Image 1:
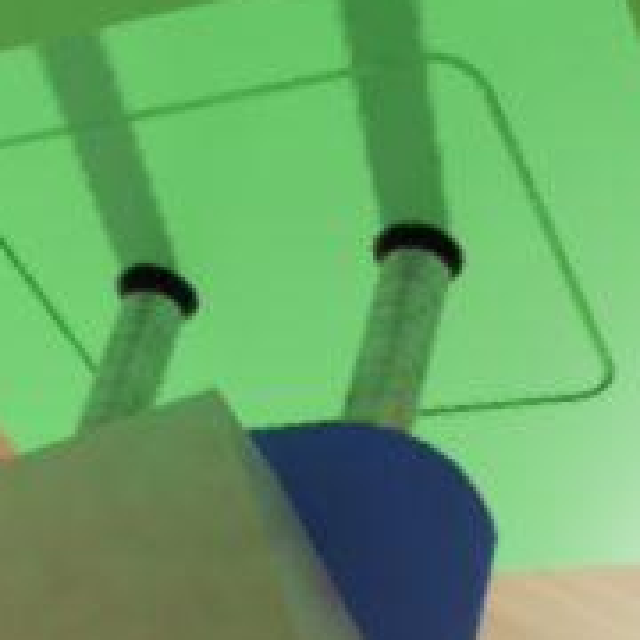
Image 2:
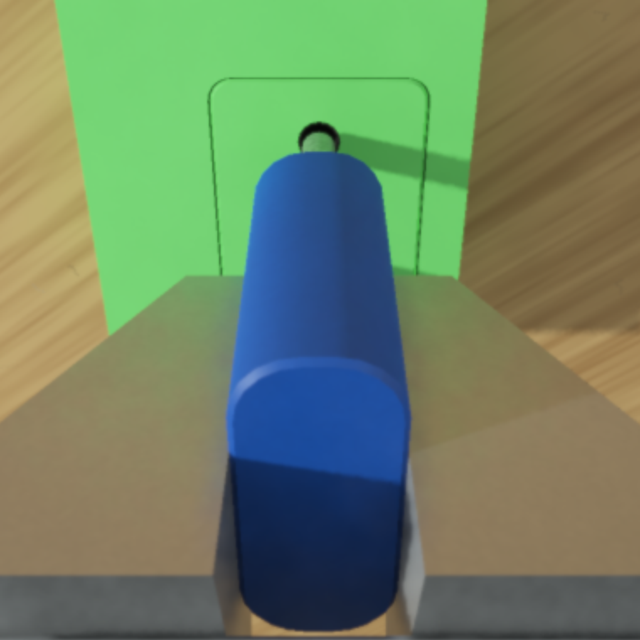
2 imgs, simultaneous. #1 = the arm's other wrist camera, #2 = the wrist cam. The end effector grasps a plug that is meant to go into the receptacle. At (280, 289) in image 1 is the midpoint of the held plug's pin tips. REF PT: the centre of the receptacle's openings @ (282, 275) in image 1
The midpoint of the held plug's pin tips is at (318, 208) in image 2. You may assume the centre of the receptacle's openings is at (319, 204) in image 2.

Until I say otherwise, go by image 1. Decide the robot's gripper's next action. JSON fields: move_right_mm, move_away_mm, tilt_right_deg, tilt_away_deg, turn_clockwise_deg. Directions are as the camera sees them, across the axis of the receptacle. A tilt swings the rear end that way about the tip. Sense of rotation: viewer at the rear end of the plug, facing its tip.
{"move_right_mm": -0.1, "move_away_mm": 0.0, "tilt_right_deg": -1, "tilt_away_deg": 0, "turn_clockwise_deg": 0}
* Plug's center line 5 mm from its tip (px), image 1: (262, 347)
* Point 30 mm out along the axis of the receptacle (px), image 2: (319, 324)
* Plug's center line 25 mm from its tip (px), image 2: (318, 308)
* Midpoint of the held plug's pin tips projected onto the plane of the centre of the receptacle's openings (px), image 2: (318, 204)
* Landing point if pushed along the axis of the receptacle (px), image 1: (284, 275)
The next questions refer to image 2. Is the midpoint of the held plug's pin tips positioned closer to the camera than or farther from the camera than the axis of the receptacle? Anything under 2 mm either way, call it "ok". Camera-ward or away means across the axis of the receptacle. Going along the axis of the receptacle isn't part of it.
ok
